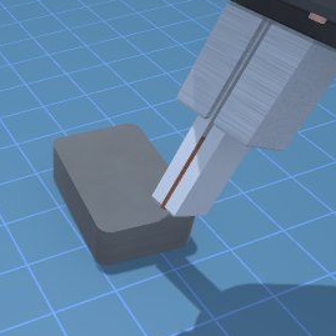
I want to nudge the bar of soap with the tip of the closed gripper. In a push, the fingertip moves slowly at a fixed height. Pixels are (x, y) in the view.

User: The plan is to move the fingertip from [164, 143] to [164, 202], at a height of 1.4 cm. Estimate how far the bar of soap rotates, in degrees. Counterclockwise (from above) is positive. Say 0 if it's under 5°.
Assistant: -12

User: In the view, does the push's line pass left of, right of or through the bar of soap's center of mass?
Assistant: Right of it

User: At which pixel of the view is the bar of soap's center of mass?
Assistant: [118, 189]
